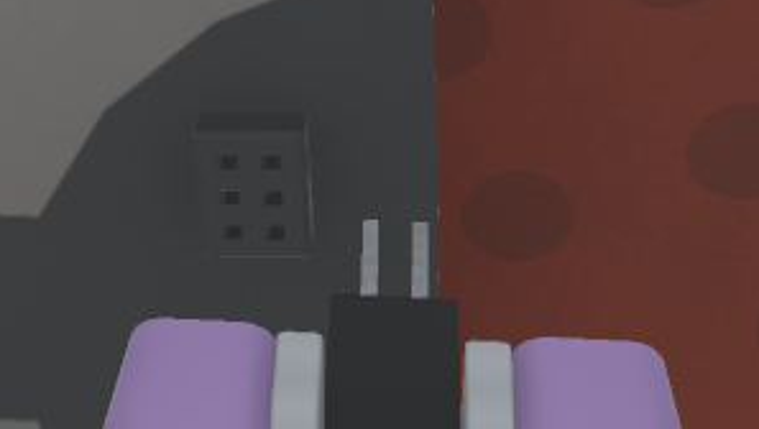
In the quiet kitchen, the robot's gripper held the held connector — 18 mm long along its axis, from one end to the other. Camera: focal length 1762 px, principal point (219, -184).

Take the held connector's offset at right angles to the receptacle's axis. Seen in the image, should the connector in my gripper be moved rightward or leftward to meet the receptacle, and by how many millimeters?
Leftward, 8 mm

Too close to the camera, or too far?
Too close.

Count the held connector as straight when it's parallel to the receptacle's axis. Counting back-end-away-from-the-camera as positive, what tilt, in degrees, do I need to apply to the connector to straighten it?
-8 degrees

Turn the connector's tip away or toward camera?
away
